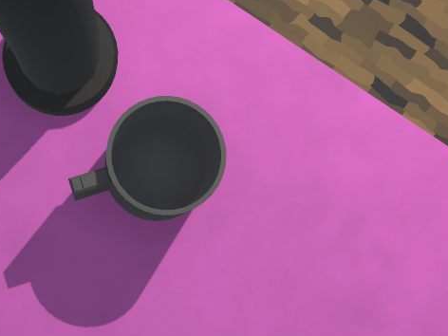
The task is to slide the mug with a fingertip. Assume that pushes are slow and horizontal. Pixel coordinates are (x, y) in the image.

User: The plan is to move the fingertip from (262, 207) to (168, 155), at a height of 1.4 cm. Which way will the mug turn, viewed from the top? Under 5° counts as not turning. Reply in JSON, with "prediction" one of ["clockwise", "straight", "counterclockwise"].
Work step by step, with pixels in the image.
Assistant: In the image, it goes mostly left.
The center of mass is at (152, 166).
The push's line passes above the center of mass.
Pushing left, above the center of mass, turns it counterclockwise.
Answer: {"prediction": "counterclockwise"}
